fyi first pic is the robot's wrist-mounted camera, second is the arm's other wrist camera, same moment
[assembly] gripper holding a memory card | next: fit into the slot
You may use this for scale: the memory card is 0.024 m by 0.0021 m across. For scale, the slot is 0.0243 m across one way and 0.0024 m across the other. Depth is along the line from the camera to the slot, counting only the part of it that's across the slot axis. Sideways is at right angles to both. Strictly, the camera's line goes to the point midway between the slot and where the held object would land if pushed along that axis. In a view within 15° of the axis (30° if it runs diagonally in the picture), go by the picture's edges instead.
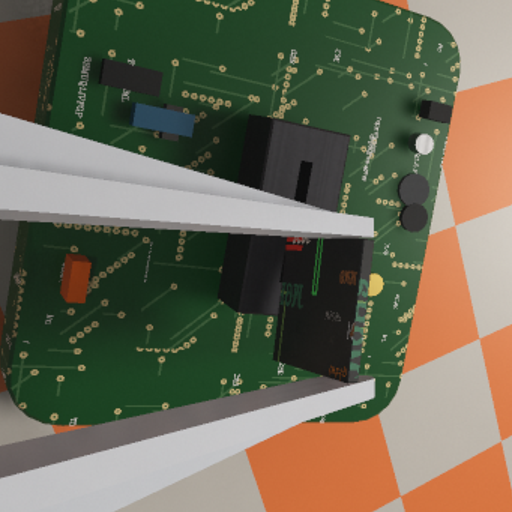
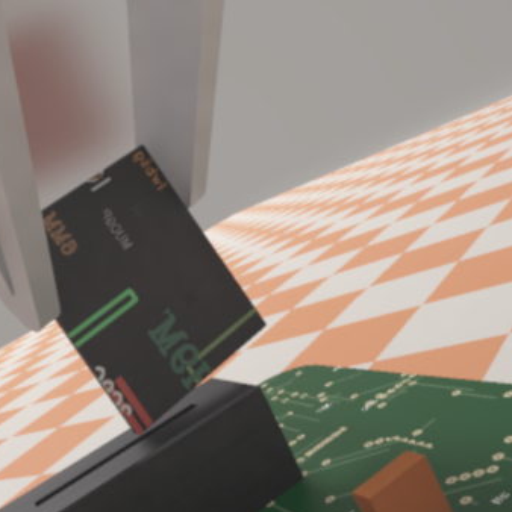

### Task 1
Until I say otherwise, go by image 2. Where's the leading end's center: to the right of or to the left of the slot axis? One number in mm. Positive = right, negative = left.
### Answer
14.5

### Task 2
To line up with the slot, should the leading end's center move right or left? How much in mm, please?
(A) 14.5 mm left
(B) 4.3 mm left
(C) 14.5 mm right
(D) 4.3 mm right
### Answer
A
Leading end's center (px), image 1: [284, 298]
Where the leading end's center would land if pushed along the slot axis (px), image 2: [212, 395]
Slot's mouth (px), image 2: [119, 452]
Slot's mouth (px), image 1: [296, 222]
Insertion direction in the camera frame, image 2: [0.44, 0.90, -0.01]

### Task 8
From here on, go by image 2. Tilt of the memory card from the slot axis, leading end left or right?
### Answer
Right

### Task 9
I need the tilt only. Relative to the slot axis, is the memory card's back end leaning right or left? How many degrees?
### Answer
9° left

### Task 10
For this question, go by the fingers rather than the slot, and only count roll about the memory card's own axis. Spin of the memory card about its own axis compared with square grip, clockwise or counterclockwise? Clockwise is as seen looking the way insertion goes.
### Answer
Clockwise
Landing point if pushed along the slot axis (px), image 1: [280, 295]
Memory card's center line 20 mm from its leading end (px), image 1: [329, 305]

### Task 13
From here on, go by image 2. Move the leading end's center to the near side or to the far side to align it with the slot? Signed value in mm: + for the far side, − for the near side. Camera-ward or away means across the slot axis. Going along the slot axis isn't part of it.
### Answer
-2.9

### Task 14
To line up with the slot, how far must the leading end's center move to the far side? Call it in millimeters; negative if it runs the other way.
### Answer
-2.9
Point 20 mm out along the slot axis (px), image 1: [337, 239]
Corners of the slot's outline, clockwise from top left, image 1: [301, 160], [312, 162], [291, 283], [279, 282]
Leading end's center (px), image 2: [203, 377]

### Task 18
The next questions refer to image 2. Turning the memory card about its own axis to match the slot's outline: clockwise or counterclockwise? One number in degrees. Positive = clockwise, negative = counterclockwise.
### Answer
0
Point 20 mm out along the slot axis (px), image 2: [53, 315]
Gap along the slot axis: 2.7 mm
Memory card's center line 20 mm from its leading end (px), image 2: [122, 260]

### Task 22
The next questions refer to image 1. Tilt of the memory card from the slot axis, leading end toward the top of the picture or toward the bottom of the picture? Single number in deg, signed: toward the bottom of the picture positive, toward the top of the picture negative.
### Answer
9

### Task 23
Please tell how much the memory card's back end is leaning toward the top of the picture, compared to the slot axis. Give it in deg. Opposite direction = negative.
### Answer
9
